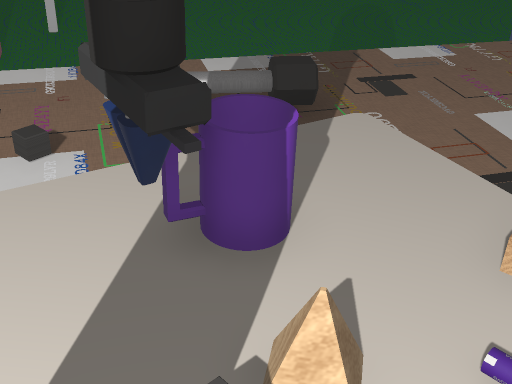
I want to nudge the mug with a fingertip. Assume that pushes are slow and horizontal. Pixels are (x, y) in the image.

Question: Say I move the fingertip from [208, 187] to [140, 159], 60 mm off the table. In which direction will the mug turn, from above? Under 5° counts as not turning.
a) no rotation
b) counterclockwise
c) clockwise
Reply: c
